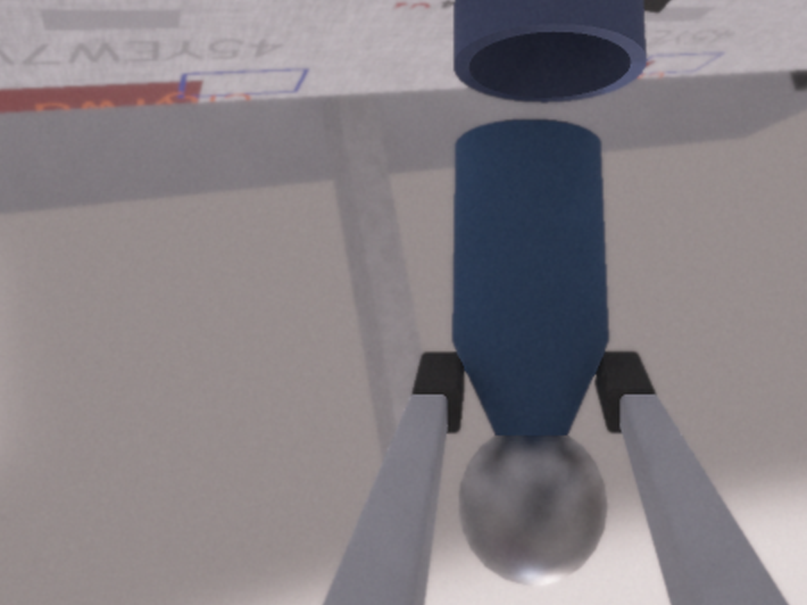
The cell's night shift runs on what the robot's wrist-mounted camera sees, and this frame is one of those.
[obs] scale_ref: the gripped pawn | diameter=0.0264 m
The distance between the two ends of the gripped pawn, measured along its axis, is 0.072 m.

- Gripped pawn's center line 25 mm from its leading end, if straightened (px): (530, 282)
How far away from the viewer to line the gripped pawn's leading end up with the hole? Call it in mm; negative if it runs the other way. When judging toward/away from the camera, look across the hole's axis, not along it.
-15
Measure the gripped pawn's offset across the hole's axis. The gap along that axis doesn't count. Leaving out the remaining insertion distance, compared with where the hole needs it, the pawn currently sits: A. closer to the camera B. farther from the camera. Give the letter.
B
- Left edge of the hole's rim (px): (469, 70)
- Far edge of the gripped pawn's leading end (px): (529, 165)
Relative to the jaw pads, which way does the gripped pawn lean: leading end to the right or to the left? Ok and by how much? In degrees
0°
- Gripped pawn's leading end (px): (527, 144)
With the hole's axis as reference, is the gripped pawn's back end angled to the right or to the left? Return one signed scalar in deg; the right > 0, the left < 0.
0
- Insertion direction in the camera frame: [-0.01, -0.96, 0.27]
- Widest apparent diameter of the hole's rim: 161 px
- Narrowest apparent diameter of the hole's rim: 66 px
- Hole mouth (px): (549, 68)
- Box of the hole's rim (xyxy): [469, 31, 630, 97]
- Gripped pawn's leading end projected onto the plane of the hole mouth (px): (527, 101)
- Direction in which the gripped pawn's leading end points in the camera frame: [0.00, -0.96, 0.29]
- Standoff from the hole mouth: 8 mm
